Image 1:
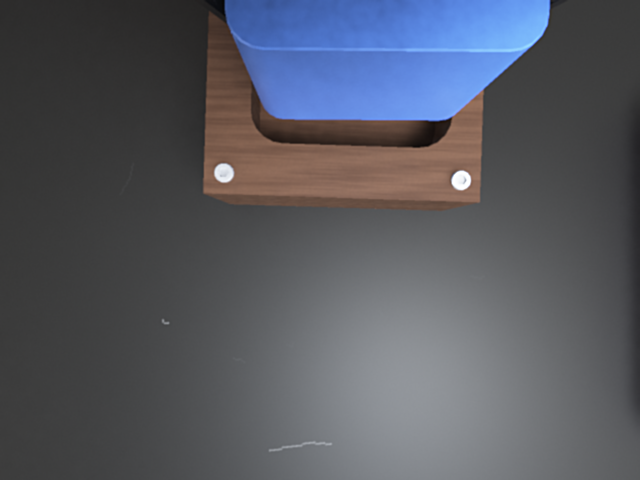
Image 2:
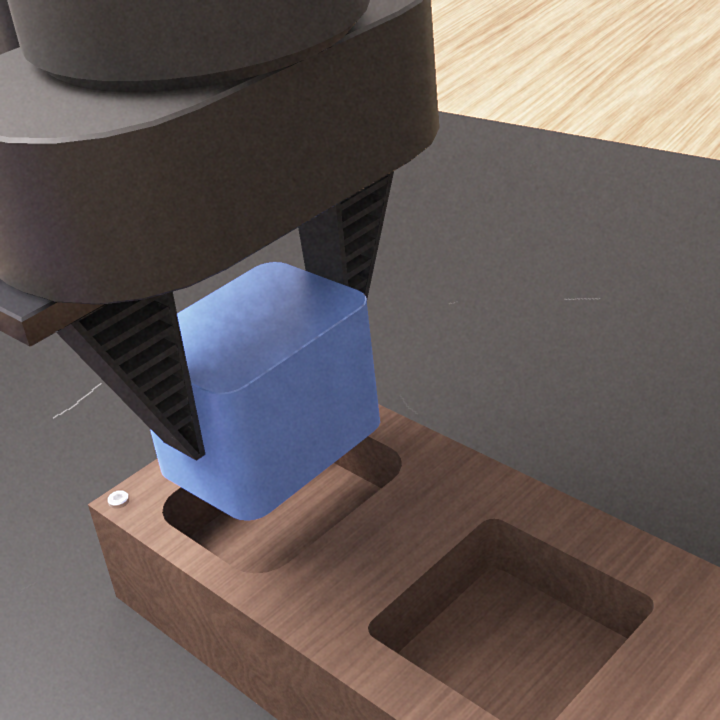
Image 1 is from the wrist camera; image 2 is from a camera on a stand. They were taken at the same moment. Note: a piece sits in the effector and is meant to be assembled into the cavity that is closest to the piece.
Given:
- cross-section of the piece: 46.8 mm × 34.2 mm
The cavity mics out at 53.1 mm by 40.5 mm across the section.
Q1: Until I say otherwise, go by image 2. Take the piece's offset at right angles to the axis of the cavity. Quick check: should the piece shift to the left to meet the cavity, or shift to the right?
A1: It should shift to the right.
